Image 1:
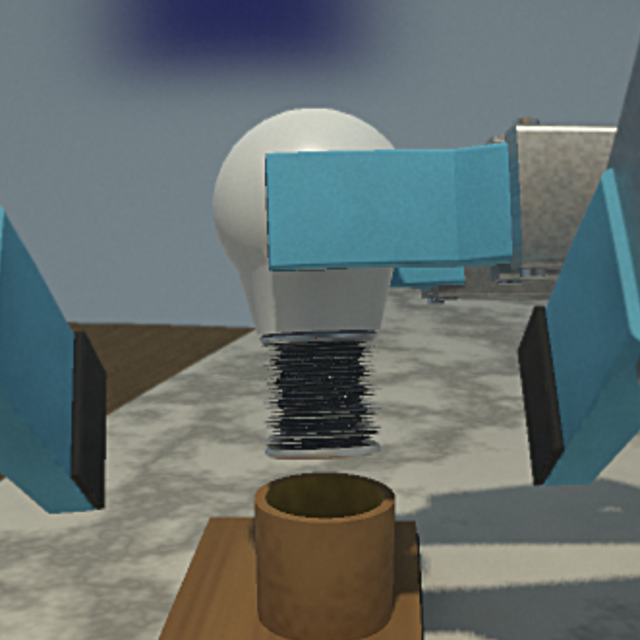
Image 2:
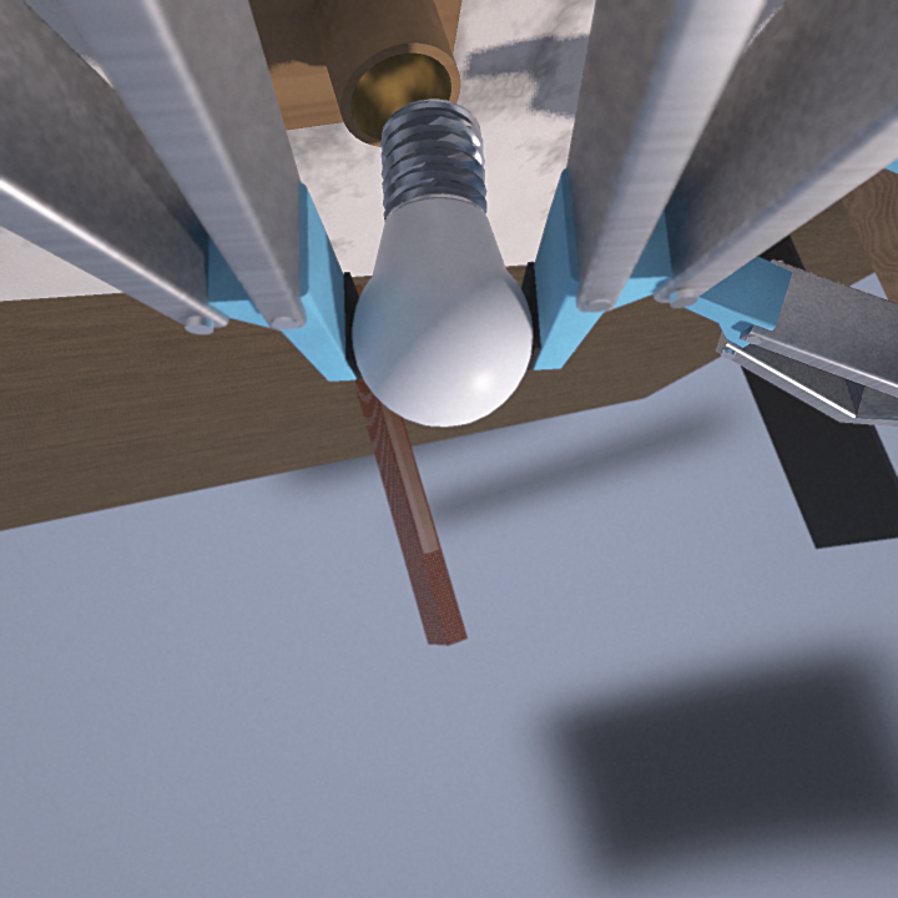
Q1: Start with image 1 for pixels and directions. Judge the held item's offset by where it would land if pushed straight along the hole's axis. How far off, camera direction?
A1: 4.6 mm too close to the camera.
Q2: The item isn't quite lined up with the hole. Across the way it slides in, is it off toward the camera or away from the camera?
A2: toward
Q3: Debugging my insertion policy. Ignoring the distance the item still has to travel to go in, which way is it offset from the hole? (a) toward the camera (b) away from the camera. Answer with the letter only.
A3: a
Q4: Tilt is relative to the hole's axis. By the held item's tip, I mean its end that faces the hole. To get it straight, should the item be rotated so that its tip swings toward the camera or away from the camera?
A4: Away from the camera
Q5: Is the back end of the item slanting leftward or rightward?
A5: It slants leftward.
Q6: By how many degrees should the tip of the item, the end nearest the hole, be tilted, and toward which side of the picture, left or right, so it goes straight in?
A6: 2.2° to the left
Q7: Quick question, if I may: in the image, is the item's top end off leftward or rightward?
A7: It is off 2.2° leftward.
